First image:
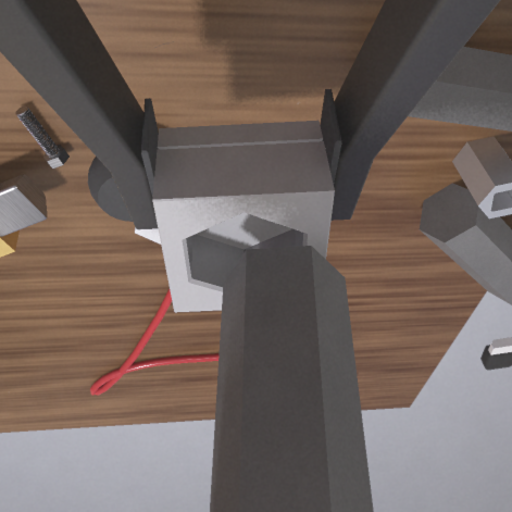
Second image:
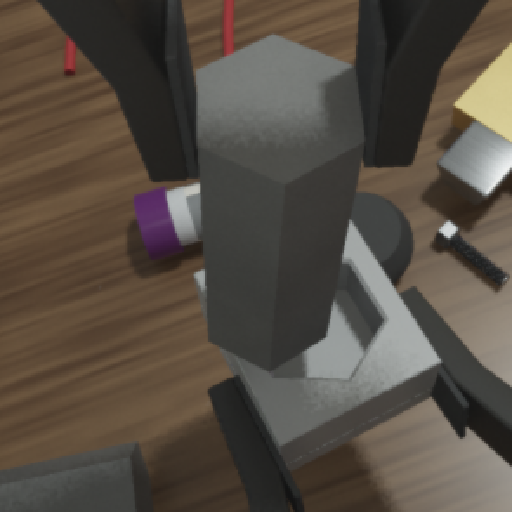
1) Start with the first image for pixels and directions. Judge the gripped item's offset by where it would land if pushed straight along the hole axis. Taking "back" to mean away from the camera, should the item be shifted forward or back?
forward

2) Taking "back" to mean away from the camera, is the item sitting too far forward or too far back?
too far back

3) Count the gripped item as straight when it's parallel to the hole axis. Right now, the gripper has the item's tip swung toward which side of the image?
Right

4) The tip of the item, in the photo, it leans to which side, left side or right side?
right

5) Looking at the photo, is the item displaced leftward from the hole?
No

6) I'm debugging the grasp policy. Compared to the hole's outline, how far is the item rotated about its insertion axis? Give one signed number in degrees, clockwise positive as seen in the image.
24°
